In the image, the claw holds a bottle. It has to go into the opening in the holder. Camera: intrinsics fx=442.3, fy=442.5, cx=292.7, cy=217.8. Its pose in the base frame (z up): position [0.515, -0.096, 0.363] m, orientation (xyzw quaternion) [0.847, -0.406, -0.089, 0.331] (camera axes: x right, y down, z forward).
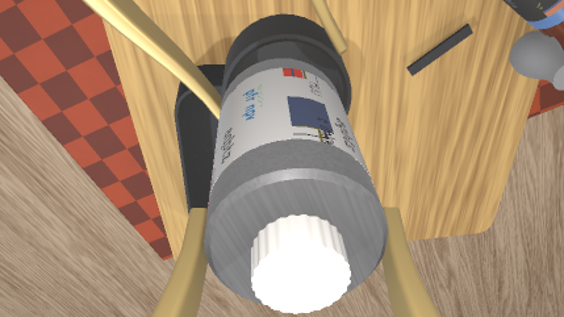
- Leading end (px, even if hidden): (281, 117)
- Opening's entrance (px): (287, 101)
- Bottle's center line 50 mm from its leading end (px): (288, 178)
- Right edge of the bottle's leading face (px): (336, 111)
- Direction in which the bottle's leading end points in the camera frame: [-0.08, -0.62, 0.78]
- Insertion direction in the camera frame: [-0.06, -0.65, 0.76]
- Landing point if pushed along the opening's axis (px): (279, 95)
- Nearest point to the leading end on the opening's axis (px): (289, 123)

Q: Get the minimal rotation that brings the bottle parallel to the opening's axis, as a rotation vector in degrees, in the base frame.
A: [1, -2, 0]

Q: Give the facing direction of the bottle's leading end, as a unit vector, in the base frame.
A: [0.01, -0.05, -1.00]

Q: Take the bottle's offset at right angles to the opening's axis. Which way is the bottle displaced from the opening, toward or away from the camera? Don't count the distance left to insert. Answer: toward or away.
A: toward

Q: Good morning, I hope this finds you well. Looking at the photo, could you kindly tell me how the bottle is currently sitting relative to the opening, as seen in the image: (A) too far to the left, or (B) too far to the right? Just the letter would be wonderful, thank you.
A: A

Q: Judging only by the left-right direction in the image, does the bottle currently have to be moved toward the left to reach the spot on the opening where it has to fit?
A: No

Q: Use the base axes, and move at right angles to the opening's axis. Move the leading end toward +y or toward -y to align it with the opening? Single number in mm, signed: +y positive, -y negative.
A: -4.6

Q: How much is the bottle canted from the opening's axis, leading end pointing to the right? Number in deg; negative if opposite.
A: -1.0

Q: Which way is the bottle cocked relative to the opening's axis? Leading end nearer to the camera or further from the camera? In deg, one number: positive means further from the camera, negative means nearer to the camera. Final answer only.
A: 2.3
